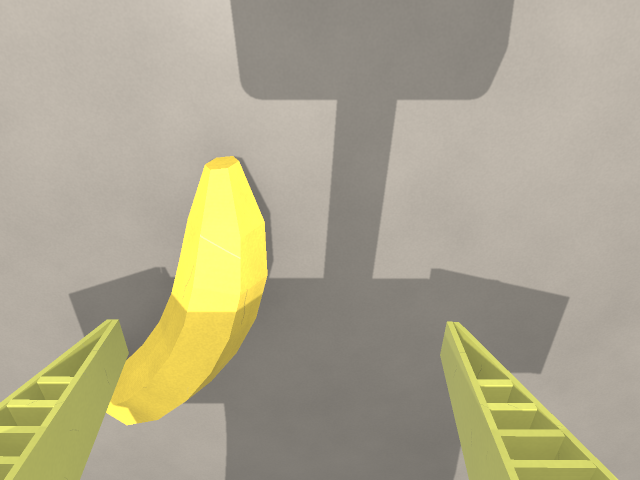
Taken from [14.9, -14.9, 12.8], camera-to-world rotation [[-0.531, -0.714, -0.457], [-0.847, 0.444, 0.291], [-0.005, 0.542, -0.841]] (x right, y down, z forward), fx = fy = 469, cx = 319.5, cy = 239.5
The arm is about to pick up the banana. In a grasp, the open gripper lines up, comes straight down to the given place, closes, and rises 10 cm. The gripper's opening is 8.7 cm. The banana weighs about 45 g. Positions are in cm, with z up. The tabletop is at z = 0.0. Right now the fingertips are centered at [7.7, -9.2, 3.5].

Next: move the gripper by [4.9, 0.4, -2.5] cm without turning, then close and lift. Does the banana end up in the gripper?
No.
